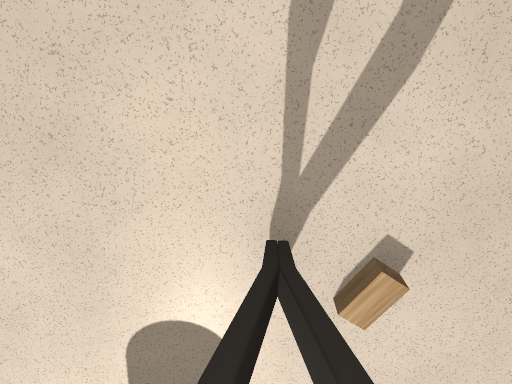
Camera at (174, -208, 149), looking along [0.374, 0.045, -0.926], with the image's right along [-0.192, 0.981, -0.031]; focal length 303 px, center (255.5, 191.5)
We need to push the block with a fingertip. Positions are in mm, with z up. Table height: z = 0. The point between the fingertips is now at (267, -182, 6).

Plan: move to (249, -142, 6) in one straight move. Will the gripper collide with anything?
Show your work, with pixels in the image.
Path of the gripper's tip: (276, 256) to (357, 242)
Height above the table: 6 mm to 6 mm
Nothing is in the way.
Answer: No.

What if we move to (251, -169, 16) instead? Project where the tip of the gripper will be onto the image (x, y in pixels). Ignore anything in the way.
(309, 246)
